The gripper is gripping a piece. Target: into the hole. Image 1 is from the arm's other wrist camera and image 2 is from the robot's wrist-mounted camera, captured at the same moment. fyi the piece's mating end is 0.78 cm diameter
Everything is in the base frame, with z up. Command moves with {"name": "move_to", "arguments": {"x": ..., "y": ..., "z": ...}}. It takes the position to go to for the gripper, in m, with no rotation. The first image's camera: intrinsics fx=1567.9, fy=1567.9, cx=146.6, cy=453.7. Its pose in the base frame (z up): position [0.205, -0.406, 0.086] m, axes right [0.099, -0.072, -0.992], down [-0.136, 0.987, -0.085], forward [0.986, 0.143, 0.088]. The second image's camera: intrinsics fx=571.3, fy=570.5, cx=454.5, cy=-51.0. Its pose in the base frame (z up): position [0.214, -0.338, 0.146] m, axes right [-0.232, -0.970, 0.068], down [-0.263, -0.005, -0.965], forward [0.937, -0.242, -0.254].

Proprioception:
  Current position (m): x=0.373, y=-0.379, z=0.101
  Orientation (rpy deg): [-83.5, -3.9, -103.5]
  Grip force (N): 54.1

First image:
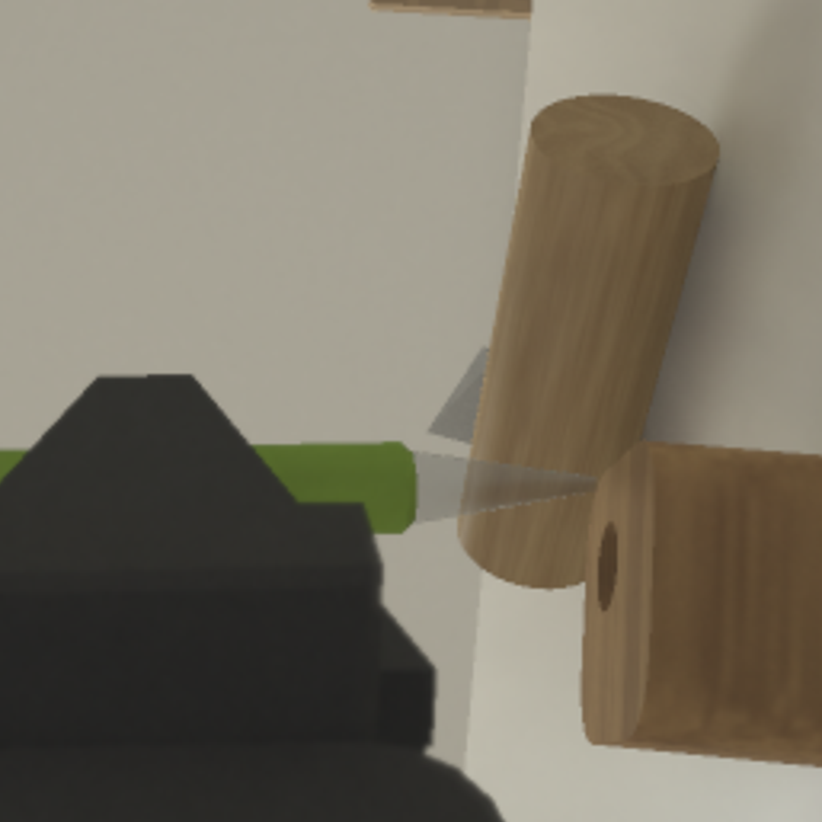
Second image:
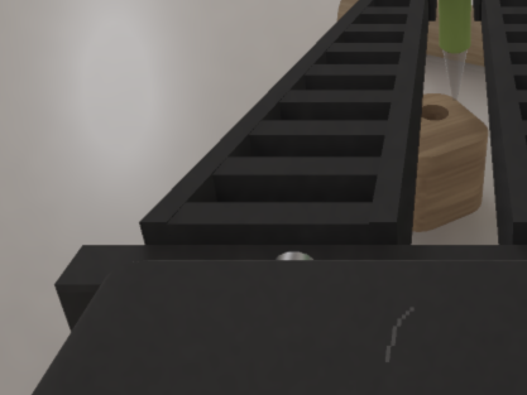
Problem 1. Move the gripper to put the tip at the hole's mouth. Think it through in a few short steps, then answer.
Now at x=0.373, y=-0.379, z=0.101
Move by x=-0.005, y=0.008, z=-0.001
x: 0.373 - 0.005 = 0.368
y: -0.379 + 0.008 = -0.371
z: 0.101 - 0.001 = 0.100
So: {"name": "move_to", "arguments": {"x": 0.368, "y": -0.371, "z": 0.100}}
